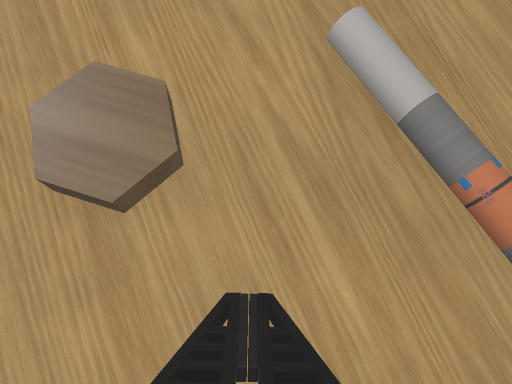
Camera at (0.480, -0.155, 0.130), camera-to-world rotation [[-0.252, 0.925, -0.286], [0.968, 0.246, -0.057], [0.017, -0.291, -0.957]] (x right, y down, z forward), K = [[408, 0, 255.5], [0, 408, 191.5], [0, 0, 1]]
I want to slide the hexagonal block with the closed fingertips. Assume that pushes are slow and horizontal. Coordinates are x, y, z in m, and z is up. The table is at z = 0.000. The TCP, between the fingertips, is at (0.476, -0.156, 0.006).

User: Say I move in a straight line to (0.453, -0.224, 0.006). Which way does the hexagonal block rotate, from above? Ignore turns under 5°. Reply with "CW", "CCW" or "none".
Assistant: CW

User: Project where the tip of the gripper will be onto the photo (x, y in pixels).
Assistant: (61, 174)

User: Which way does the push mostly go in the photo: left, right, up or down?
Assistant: left

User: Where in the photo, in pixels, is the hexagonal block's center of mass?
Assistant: (109, 136)

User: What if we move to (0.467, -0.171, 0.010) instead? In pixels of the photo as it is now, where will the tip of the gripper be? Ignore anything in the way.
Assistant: (209, 256)
